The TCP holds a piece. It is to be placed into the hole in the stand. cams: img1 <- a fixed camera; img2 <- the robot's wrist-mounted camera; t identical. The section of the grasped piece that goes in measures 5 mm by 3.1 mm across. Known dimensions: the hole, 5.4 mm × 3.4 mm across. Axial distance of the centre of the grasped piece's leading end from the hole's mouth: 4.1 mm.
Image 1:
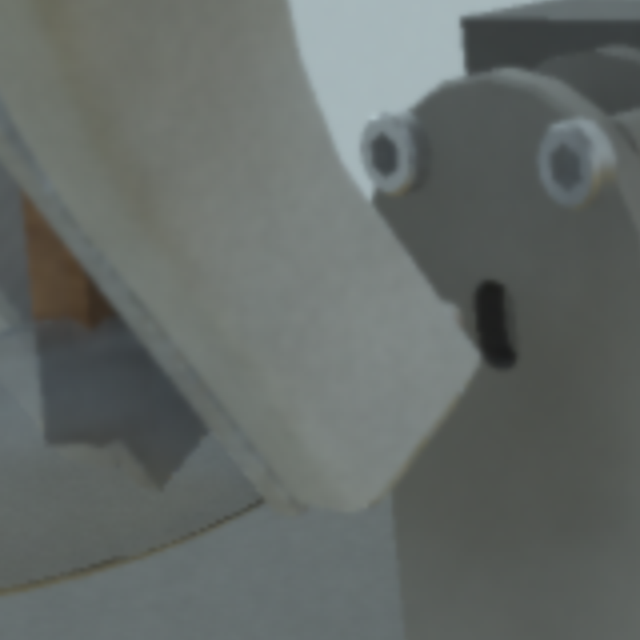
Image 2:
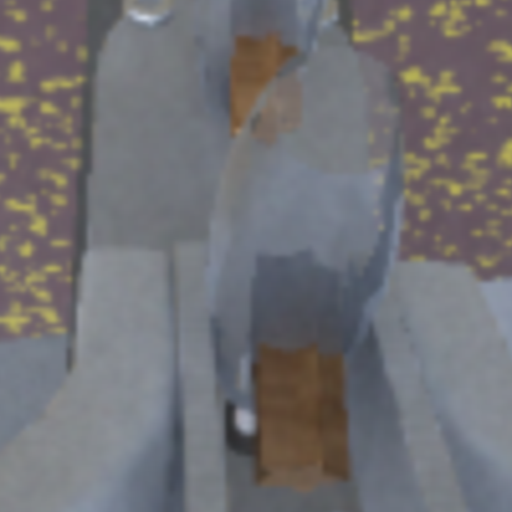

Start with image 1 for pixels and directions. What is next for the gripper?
It's lined up and straight, so guide it straight in.
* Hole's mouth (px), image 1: (496, 325)
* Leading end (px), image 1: (449, 338)
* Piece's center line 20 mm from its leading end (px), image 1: (202, 408)
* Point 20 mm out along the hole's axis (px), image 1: (255, 394)
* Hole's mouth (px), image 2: (246, 423)
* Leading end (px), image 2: (251, 407)
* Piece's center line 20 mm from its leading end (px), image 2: (279, 311)
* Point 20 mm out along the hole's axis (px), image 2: (273, 331)
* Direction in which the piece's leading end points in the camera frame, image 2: [0.02, 0.50, 0.87]
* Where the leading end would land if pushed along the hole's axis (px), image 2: (246, 423)
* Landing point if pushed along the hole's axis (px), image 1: (496, 325)
